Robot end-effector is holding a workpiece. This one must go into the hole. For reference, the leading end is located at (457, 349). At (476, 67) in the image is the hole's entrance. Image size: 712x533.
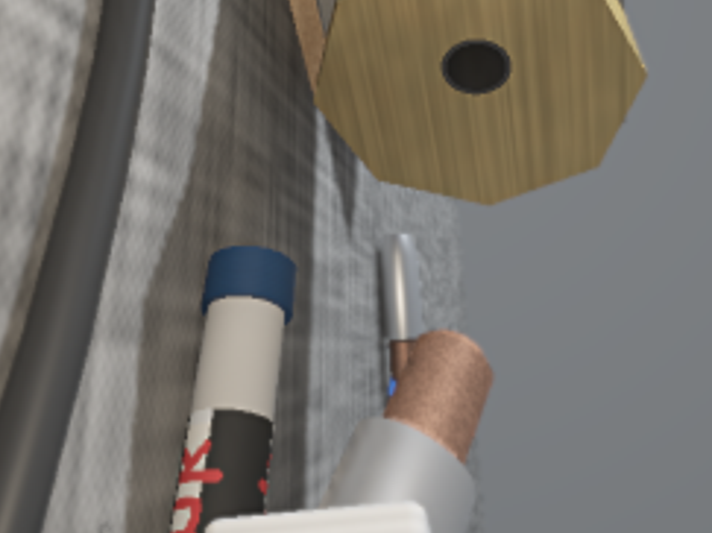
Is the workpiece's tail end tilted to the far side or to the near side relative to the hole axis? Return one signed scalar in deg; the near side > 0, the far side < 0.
-1.2
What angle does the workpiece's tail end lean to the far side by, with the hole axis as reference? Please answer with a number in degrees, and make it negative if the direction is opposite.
+1.2
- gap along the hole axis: 54.7 mm
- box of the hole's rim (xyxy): [446, 43, 505, 90]
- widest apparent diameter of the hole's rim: 59 px
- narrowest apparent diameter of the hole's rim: 46 px
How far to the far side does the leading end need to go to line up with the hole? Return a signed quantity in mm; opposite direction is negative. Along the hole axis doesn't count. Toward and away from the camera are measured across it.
-0.8
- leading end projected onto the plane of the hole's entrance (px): (448, 71)
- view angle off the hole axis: 38.1°
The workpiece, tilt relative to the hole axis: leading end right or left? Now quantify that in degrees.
21.8° right
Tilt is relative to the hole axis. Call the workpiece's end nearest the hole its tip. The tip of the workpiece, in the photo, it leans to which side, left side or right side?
right
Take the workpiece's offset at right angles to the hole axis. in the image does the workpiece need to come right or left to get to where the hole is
right
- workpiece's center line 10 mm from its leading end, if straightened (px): (460, 433)
